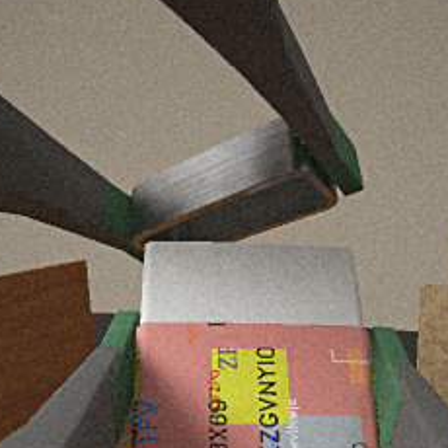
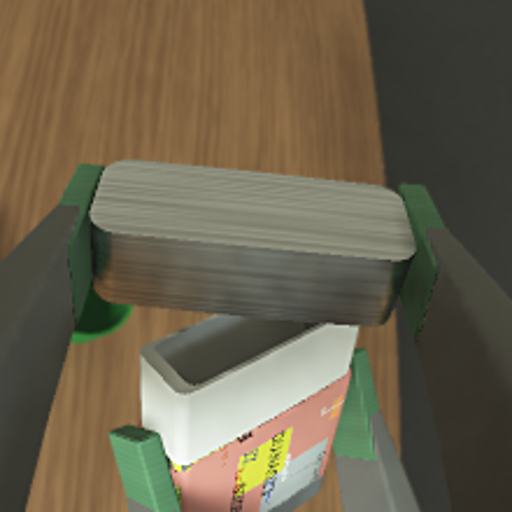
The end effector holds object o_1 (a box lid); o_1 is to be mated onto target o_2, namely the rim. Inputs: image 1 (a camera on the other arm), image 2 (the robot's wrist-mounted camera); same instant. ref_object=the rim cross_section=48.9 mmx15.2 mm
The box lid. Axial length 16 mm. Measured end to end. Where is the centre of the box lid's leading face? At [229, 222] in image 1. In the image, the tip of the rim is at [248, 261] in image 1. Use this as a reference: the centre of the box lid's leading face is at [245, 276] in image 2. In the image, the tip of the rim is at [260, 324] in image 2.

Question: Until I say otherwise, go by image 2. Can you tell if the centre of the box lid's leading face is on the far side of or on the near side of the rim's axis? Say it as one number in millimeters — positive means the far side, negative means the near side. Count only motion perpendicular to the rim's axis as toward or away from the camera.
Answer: -1.8

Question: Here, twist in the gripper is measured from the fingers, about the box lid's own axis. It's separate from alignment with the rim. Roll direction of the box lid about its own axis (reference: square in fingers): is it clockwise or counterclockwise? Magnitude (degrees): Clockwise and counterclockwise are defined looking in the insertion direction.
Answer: 0°

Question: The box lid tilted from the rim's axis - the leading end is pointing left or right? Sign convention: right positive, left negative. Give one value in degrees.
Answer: -3

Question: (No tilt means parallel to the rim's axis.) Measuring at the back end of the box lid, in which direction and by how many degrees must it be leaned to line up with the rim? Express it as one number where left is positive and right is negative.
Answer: +3°

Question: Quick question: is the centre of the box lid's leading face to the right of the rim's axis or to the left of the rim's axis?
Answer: left

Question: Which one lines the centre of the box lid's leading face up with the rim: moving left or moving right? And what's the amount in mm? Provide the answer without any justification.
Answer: right, 4.0 mm

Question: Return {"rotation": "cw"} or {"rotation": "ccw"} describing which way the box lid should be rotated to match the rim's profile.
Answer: {"rotation": "ccw"}

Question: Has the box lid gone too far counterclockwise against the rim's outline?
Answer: No

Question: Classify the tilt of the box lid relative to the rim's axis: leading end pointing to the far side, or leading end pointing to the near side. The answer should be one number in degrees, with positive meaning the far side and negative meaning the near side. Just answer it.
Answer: 7

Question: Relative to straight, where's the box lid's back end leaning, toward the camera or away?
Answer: It's leaning toward the camera.
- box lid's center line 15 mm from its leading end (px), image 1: [226, 173]
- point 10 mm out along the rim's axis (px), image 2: [265, 283]
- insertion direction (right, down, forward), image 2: [-0.04, 0.85, 0.52]
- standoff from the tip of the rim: 12.6 mm
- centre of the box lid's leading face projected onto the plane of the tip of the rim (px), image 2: [240, 328]
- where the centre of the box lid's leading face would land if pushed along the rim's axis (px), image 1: [231, 263]

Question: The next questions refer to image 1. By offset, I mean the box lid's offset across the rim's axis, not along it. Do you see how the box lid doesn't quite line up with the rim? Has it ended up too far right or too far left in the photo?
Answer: It's ended up too far left.

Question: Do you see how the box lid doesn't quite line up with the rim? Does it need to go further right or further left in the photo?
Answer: It needs to go further right.
